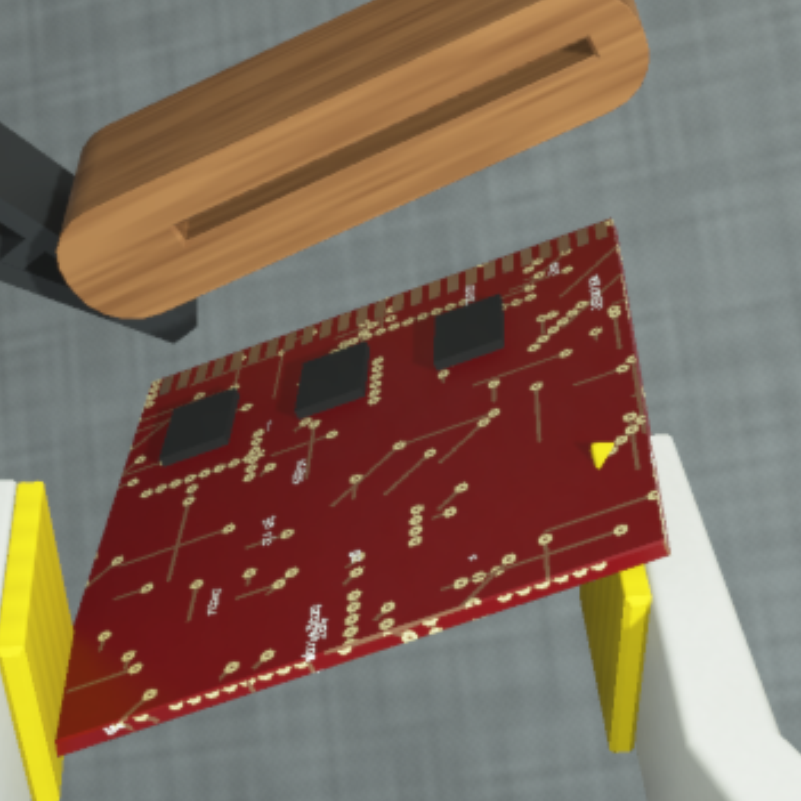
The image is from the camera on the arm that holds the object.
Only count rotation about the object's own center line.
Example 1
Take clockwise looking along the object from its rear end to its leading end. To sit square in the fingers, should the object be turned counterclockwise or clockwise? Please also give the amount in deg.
21° clockwise
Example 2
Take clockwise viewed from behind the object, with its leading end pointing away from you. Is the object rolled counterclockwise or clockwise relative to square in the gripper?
counterclockwise
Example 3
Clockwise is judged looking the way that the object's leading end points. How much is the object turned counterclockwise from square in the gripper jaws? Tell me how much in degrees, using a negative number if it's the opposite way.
21
